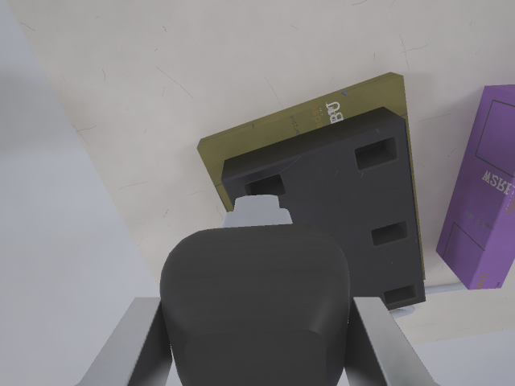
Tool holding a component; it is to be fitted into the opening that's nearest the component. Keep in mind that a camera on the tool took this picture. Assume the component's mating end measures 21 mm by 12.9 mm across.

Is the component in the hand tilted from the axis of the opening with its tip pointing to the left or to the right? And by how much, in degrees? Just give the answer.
Right, 1°
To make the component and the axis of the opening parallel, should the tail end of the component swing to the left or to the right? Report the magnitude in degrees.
Right, 1°
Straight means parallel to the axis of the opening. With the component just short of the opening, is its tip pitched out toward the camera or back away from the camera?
Back away from the camera
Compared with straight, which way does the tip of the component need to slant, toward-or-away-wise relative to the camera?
Toward the camera
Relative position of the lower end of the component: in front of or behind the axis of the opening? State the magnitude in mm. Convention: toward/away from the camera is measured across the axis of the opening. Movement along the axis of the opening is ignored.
0 mm
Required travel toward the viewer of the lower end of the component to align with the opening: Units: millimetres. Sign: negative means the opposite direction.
0
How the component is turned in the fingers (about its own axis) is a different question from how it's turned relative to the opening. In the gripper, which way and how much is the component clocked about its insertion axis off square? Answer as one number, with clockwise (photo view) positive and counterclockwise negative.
-4°
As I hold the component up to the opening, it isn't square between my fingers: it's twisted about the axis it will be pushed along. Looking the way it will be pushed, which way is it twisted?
Counterclockwise
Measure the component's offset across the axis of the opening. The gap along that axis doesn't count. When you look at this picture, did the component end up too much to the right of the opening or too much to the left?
left
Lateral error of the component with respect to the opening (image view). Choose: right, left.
Left
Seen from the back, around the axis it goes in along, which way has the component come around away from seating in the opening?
Clockwise
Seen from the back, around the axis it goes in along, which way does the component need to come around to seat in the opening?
Counterclockwise
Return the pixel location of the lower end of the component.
[257, 202]
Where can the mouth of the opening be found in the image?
[265, 190]
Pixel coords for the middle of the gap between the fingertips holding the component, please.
[257, 331]
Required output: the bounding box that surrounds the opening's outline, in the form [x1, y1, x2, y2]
[243, 174, 286, 205]
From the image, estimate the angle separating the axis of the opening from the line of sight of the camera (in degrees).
28°
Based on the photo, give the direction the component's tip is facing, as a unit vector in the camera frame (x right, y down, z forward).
[0.00, -0.39, 0.92]
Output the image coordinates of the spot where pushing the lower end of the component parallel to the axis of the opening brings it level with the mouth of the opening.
[256, 191]
